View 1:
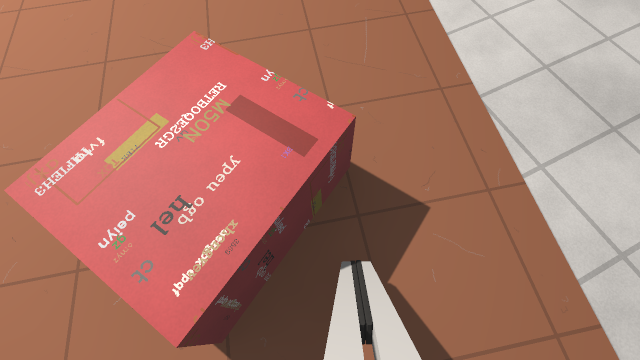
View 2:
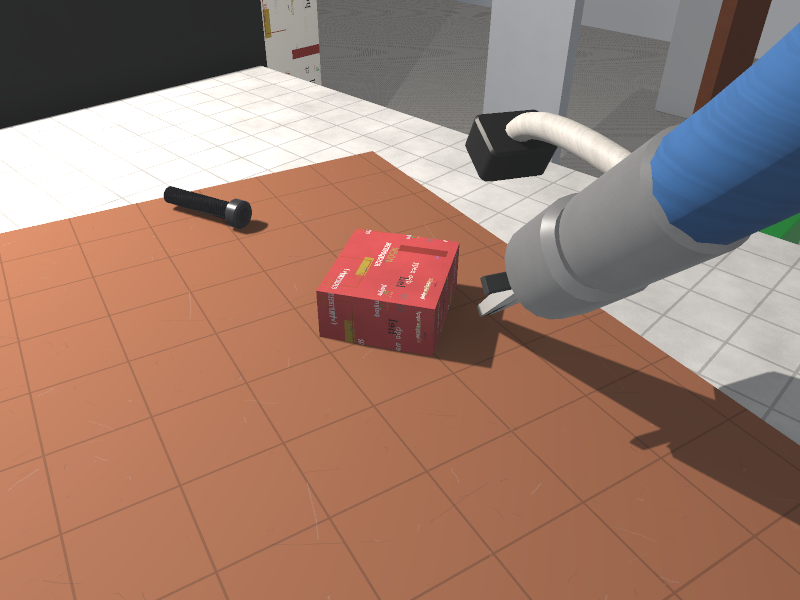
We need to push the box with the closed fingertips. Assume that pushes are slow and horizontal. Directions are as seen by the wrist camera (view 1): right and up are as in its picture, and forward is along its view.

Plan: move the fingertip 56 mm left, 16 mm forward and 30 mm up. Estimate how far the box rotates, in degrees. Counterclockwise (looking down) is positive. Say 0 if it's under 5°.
0
